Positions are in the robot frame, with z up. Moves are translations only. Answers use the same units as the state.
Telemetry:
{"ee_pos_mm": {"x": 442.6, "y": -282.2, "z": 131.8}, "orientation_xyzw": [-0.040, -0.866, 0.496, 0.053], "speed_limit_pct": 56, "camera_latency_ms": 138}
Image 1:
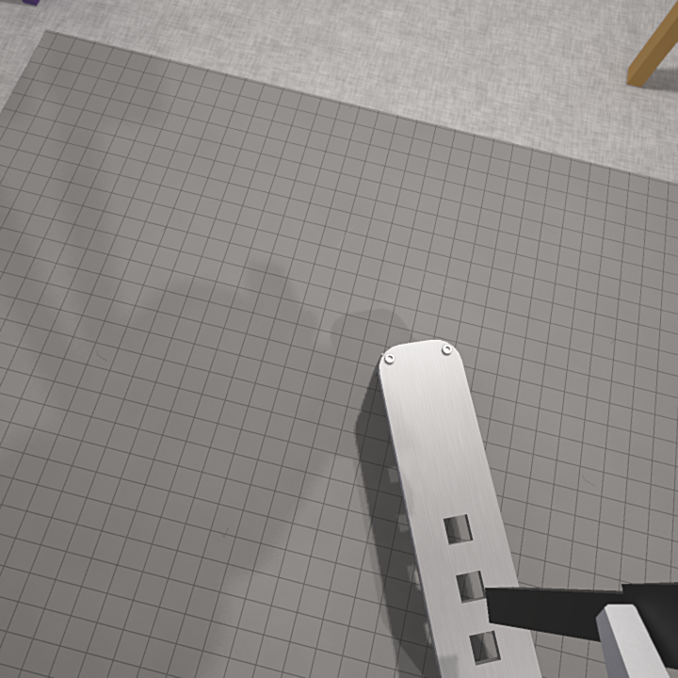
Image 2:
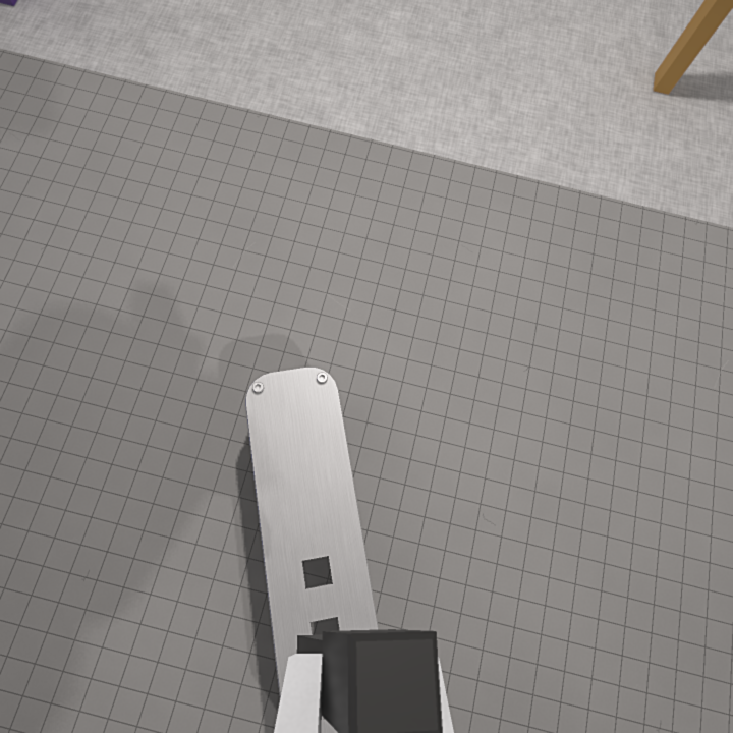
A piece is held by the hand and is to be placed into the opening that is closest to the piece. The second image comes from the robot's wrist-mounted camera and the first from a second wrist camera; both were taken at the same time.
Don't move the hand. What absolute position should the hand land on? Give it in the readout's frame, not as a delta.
{"x": 442.6, "y": -282.2, "z": 131.8}
